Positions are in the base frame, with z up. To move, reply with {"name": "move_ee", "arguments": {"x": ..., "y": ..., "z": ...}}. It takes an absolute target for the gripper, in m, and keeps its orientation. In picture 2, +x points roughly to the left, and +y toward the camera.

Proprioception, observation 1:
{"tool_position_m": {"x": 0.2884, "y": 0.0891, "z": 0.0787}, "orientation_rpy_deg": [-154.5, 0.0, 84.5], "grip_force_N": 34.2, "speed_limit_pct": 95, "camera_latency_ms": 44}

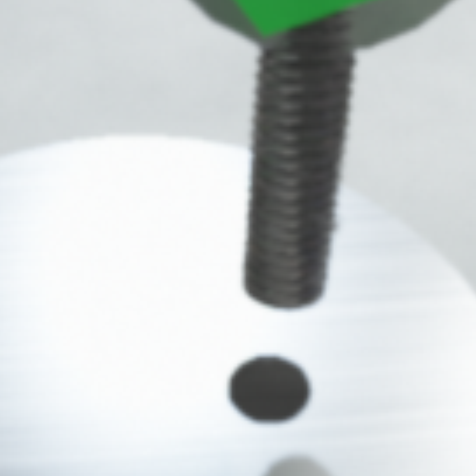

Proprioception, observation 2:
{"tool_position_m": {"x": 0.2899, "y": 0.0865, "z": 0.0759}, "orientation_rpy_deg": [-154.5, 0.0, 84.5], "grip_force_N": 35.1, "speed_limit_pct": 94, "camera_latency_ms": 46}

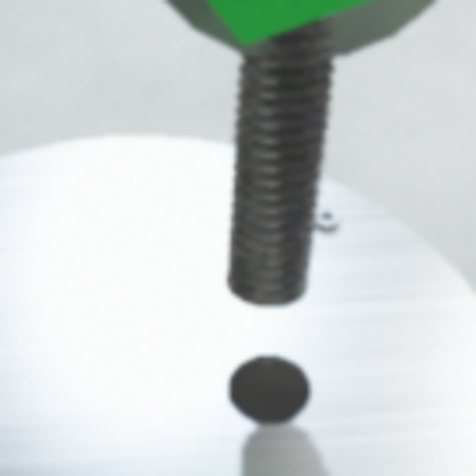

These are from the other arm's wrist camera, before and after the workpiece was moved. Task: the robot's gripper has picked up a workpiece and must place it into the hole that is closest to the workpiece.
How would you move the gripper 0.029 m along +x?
{"name": "move_ee", "arguments": {"x": 0.3189, "y": 0.0865, "z": 0.0759}}
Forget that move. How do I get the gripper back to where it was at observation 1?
{"name": "move_ee", "arguments": {"x": 0.2884, "y": 0.0891, "z": 0.0787}}
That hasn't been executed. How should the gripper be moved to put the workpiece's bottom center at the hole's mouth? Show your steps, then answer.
Now at {"x": 0.2899, "y": 0.0865, "z": 0.0759}
Move by {"x": -0.0005, "y": 0.0035, "z": -0.0157}
x: 0.2899 - 0.0005 = 0.2894
y: 0.0865 + 0.0035 = 0.0900
z: 0.0759 - 0.0157 = 0.0602
So: {"name": "move_ee", "arguments": {"x": 0.2894, "y": 0.0900, "z": 0.0602}}
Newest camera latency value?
46 ms
